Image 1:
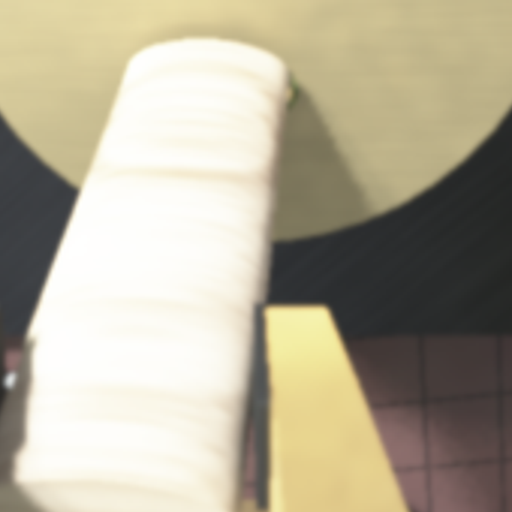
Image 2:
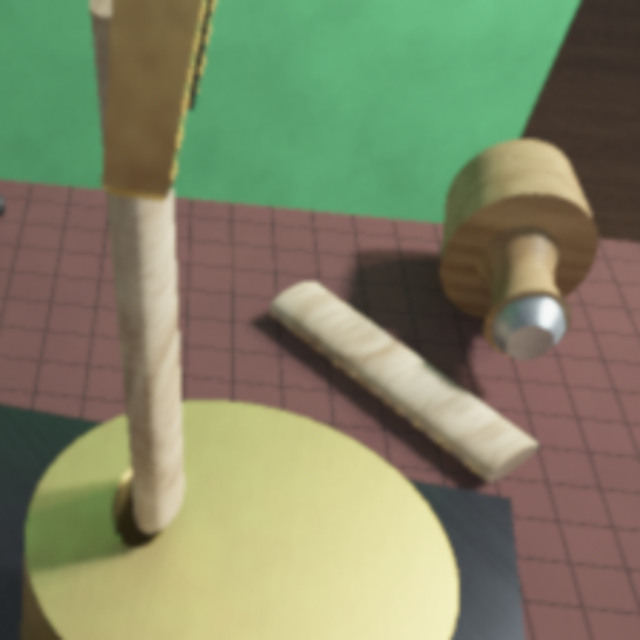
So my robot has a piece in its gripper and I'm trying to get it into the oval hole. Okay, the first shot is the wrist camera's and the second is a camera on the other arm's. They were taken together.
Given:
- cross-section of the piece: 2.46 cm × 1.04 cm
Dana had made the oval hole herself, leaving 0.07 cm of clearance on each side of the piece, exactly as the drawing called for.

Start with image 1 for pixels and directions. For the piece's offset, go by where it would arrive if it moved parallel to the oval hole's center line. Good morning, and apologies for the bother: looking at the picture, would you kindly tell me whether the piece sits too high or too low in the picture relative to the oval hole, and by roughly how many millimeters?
Too high, by 3.5 mm
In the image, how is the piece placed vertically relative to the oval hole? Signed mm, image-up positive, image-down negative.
+3.5 mm
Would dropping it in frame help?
Yes
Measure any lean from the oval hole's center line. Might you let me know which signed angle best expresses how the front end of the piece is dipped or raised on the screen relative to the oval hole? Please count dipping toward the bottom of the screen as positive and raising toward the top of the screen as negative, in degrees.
-11.4°
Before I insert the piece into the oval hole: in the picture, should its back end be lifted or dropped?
Lifted
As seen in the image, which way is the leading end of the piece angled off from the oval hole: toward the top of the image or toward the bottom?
top
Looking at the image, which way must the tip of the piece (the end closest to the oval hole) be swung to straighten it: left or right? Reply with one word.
left
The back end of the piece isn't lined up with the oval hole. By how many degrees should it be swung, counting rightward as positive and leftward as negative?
+4.6°
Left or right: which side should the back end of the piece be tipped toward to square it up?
Right
